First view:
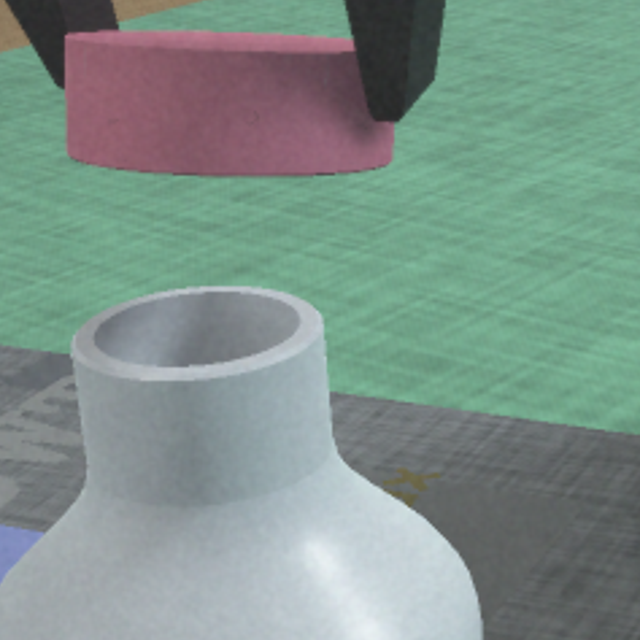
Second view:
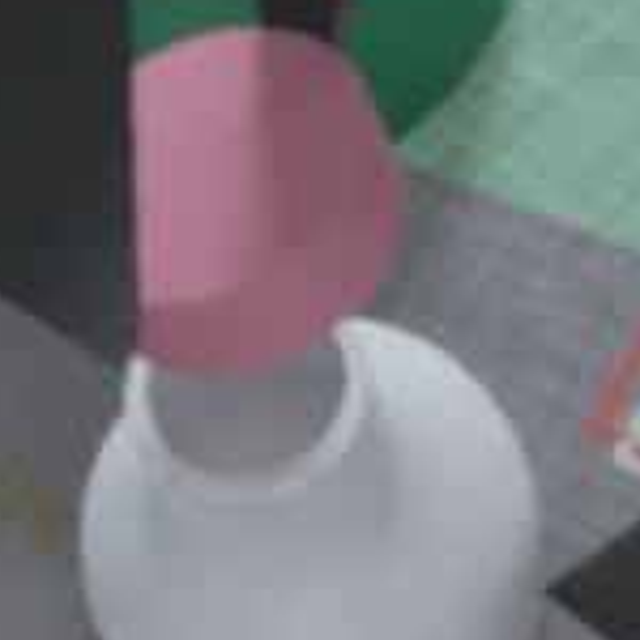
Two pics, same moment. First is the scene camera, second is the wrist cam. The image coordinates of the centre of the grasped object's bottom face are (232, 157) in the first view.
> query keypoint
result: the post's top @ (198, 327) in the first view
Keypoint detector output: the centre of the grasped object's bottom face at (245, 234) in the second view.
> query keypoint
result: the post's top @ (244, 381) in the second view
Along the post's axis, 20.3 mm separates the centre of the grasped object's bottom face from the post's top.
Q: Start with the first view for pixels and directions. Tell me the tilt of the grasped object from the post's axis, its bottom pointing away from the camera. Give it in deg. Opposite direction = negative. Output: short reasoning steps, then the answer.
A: If it were straight, the grasped object would be seen about 74° from end-on
It's seen about 83° from end-on
Its back end leans 83 - 74 = 9° farther from the camera, so its bottom points closer to the camera
=> -9

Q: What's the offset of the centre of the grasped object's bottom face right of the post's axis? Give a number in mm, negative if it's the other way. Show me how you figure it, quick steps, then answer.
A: Bottom at (232, 157), post at (198, 327)
Gap along the axis ≈ 20.3 mm
Pushed straight on, it lands at (250, 336)
Its miss has a component of 51.0 px right
Scale that way ≈ 9.26 px/mm
Offset = 51.0 / 9.26 = 5.5 mm
=> +5.5

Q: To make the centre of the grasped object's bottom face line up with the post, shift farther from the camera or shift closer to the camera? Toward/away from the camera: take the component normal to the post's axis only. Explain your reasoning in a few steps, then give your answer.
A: The first view: bottom at (232, 157), post at (198, 327)
The second view: bottom at (245, 234), post at (244, 381)
Let g be the gap along the axis, d the offset away from the first view's camera, and s the offset to the right in the first view
s ≈ 5.5 mm
In the first view it looks 17.5 mm out along the axis: 0.93 g + 0.36 d = 17.5
In the second view it looks 5.7 mm across the axis (right is positive): -0.94 d + 0.33 s = 5.7
Solving: g = 20.4 mm, d = -4.1 mm
=> Farther

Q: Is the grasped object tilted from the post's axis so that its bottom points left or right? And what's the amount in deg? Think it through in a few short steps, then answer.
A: Bottom at (232, 157)
10 mm back along its center line: (232, 61)
If it were straight, that would be at (223, 64)
The difference has a component of 9.4 px right
At about 9.8 px/mm, that's 9.4 / 9.8 = 1.0 mm
Its back end leans asin(1.0 / 10) = 6° that way, so its bottom points left
=> 6° left

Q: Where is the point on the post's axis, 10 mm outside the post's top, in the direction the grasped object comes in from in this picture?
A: (188, 242)

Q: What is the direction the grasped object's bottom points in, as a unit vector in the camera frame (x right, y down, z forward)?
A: [-0.04, 0.98, 0.21]

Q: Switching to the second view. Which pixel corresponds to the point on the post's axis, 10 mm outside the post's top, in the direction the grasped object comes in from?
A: (226, 336)

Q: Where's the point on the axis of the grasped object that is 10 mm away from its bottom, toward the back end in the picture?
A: (209, 172)

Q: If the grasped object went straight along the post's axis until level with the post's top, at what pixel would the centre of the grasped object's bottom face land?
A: (280, 334)

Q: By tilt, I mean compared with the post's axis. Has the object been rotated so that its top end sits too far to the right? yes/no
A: no

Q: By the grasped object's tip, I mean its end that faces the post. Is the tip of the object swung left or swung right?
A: It's swung right.

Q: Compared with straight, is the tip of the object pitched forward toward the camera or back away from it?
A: The tip is pitched forward toward the camera.

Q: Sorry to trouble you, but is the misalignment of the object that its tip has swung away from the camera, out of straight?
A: No
